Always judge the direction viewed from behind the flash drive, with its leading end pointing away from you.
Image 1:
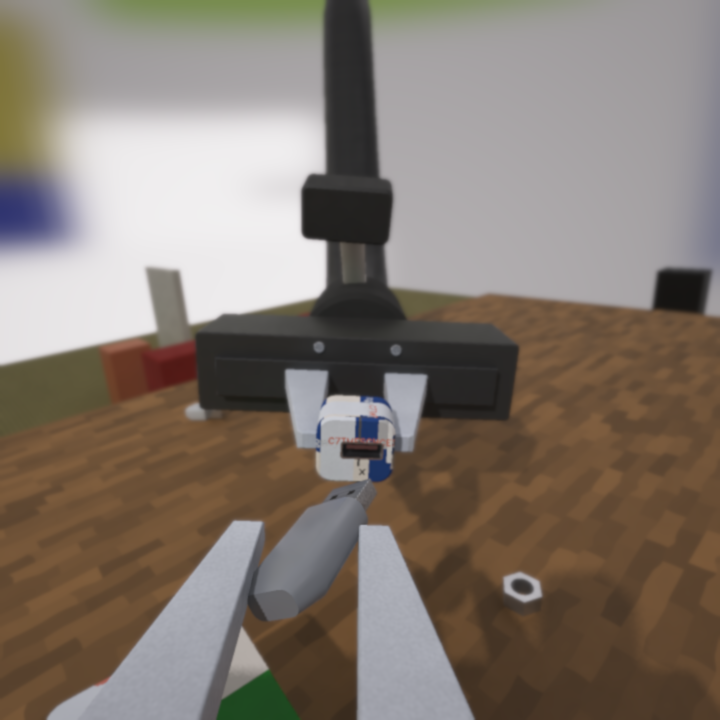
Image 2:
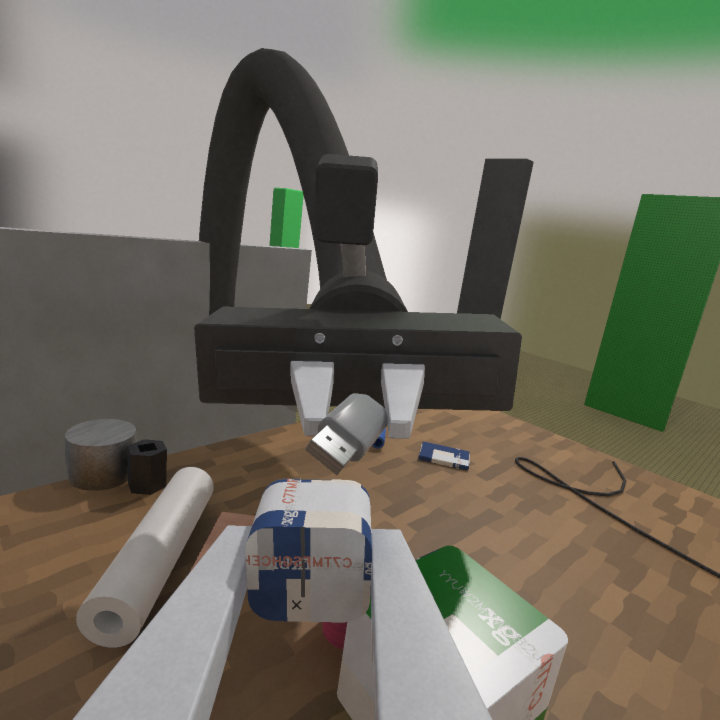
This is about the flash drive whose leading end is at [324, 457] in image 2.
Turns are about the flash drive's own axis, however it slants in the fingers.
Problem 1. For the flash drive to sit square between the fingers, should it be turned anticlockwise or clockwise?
Clockwise

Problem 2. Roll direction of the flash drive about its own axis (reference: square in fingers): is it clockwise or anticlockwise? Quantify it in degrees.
Anticlockwise, 30°
